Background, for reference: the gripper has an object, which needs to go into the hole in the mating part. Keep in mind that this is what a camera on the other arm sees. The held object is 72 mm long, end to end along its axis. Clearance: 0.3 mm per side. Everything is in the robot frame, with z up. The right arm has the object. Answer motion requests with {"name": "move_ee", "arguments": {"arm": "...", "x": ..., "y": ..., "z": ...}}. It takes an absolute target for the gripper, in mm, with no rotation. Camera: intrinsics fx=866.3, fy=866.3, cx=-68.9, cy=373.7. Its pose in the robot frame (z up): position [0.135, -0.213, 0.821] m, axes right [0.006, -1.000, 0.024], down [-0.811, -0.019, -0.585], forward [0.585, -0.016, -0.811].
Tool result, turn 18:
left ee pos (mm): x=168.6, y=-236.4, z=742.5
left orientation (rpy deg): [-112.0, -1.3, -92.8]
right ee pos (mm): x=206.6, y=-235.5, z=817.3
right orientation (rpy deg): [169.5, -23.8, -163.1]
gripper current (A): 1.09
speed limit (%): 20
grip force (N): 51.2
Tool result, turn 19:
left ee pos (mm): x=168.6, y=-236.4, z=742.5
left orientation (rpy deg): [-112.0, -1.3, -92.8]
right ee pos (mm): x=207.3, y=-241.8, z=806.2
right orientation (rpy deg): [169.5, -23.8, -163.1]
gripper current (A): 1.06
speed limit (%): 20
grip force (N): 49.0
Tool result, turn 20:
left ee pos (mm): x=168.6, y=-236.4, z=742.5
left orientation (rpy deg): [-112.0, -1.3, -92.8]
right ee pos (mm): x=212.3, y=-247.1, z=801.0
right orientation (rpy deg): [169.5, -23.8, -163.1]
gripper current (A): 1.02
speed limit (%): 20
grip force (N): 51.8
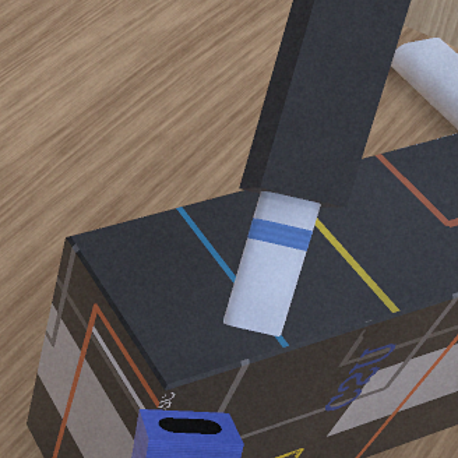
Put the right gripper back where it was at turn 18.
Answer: {"name": "move_ee", "arguments": {"arm": "right", "x": 206.6, "y": -235.5, "z": 817.3}}
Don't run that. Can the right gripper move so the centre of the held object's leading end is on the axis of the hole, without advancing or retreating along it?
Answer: {"name": "move_ee", "arguments": {"arm": "right", "x": 212.6, "y": -243.8, "z": 800.9}}
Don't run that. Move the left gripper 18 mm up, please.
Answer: {"name": "move_ee", "arguments": {"arm": "left", "x": 168.6, "y": -236.4, "z": 760.5}}
